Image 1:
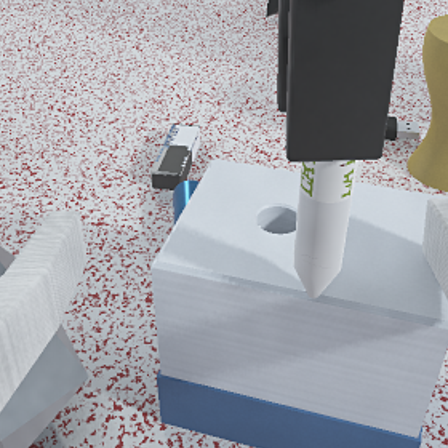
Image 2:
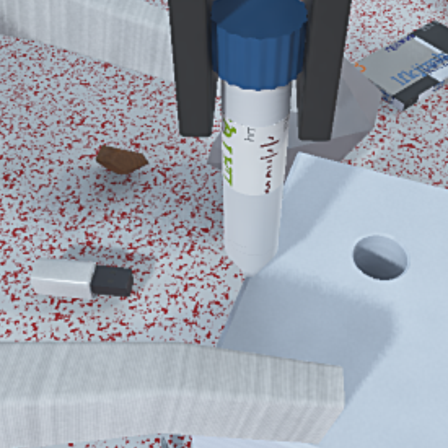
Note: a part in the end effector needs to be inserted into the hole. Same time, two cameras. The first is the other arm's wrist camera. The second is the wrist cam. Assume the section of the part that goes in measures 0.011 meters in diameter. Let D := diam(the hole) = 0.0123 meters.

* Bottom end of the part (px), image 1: (313, 293)
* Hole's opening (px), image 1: (278, 218)
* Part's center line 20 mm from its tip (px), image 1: (321, 228)
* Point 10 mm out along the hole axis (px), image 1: (280, 188)
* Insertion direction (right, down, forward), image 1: [-0.02, 0.81, 0.59]
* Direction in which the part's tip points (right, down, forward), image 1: [-0.02, 0.81, 0.59]
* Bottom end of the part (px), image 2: (250, 272)
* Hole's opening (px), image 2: (380, 255)
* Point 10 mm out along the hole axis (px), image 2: (388, 227)
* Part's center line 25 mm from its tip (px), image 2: (252, 195)
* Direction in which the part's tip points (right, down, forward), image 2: [-0.03, 0.67, 0.74]
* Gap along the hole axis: 0 mm
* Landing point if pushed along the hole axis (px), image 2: (250, 272)
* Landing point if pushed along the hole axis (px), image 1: (313, 294)
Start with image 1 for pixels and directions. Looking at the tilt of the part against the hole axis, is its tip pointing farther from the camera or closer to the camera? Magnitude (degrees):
0°
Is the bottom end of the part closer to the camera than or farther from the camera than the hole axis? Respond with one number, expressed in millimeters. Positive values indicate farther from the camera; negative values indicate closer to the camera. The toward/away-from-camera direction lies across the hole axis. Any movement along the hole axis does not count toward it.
-28
